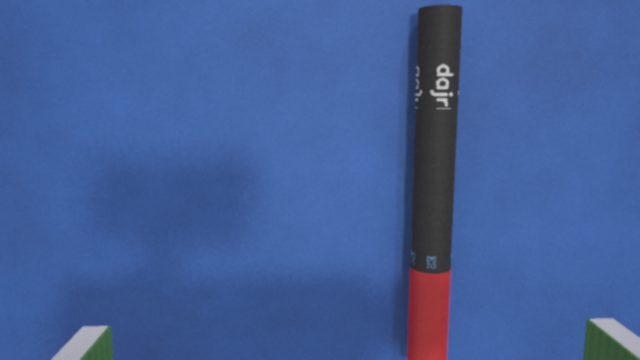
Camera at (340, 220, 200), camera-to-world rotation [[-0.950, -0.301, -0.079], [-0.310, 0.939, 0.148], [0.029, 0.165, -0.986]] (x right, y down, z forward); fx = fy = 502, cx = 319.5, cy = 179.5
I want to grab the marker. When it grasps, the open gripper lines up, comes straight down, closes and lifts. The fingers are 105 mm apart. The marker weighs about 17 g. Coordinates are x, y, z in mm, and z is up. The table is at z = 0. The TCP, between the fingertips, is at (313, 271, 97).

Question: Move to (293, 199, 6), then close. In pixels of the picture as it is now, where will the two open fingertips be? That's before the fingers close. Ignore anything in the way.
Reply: (303, 80) and (575, 79)

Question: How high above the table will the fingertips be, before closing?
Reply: 6 mm

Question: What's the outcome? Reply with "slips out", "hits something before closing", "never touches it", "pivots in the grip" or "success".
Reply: success

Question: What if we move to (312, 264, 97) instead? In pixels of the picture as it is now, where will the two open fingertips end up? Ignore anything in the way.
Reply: (125, 327) and (599, 320)
